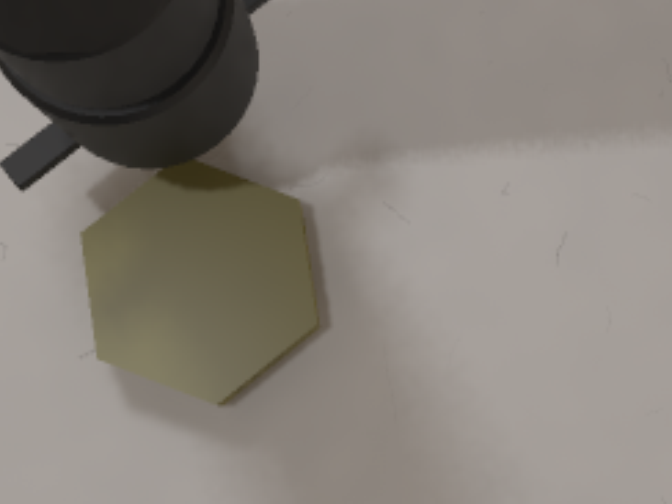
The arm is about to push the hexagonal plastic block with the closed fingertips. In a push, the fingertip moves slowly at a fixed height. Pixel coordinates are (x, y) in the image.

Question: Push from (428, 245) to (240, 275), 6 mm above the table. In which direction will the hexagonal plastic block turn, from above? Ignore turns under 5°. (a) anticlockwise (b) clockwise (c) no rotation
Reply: c
